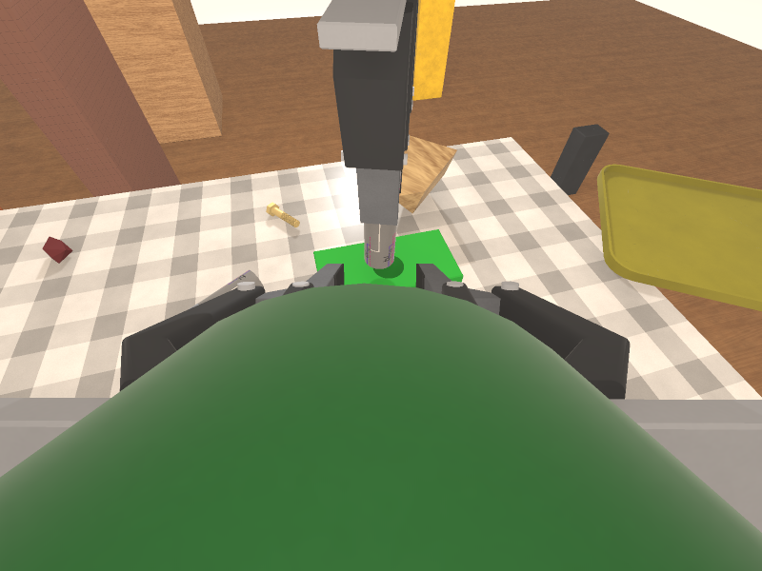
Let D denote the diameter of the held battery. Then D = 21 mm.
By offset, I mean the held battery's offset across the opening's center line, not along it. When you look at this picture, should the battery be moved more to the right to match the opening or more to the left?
right

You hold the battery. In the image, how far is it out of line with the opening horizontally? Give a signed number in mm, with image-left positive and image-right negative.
+7 mm

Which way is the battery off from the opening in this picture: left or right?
left

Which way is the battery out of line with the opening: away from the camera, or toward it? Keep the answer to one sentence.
It is out of line toward the camera.

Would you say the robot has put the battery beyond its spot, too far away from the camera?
No
